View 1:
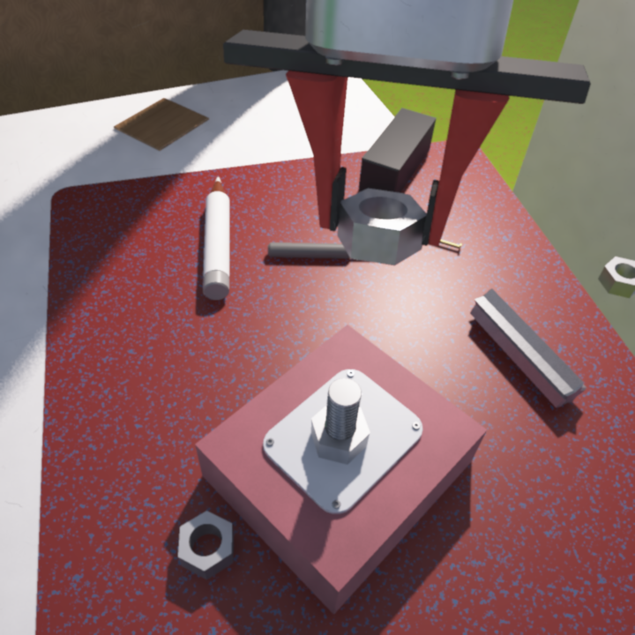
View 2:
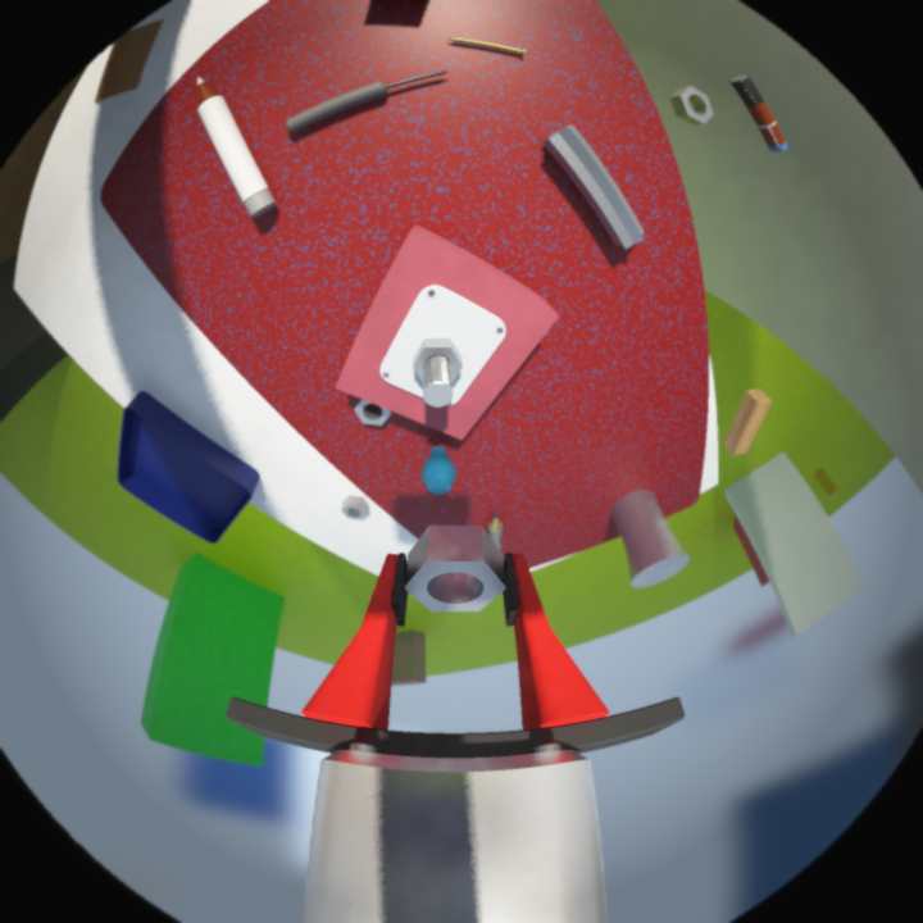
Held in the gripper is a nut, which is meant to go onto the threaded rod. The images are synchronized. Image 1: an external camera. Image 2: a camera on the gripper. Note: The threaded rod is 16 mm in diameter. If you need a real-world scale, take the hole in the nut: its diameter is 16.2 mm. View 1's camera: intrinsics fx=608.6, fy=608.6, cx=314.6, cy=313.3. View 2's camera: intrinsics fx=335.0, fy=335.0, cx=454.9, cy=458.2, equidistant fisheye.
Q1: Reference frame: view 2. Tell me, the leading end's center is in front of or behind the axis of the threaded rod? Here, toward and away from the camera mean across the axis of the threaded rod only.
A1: in front
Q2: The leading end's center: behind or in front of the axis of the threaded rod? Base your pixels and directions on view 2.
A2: in front
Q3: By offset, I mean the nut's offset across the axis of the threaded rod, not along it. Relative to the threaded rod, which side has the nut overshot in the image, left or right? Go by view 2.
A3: Right
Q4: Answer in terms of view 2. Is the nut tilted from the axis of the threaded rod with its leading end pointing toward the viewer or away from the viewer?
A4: away
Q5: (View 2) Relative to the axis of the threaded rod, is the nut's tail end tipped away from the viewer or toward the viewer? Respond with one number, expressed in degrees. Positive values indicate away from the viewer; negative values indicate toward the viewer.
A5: -11
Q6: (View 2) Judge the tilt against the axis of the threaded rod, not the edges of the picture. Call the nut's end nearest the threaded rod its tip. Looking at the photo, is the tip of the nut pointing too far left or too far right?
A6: It's pointing too far right.
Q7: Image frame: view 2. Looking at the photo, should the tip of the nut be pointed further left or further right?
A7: It should be pointed further left.
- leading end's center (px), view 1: (378, 243)
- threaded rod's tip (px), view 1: (345, 391)
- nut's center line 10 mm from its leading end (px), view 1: (382, 217)
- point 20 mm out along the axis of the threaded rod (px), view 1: (348, 365)
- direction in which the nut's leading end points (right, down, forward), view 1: [-0.04, 0.79, 0.61]
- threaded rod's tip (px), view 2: (437, 395)
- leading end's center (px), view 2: (455, 553)
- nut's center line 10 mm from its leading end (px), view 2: (455, 579)
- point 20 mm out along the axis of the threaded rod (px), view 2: (438, 419)
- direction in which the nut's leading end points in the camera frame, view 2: [0.00, -0.55, 0.84]
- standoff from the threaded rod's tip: 90.8 mm
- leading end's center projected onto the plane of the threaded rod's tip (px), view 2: (447, 391)
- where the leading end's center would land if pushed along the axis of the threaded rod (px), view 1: (356, 390)
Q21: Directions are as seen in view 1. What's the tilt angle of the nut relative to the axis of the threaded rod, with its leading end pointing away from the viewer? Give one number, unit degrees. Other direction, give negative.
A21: -11
